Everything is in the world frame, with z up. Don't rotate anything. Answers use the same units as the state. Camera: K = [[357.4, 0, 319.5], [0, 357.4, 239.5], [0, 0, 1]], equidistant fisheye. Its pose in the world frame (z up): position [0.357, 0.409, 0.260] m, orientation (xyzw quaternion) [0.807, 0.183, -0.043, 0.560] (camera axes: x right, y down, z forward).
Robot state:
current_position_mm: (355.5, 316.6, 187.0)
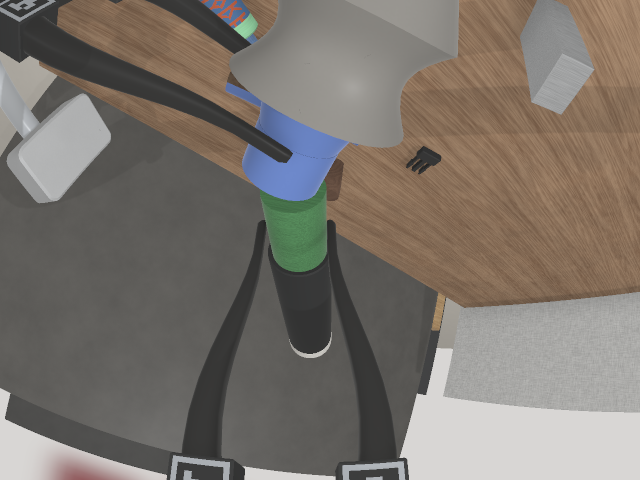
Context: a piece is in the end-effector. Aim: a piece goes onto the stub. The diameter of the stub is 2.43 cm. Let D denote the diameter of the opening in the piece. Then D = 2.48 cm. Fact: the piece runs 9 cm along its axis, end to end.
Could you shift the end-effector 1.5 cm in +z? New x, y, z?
(355.5, 316.6, 202.0)

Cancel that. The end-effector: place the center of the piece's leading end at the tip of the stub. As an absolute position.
(361.5, 311.8, 188.3)
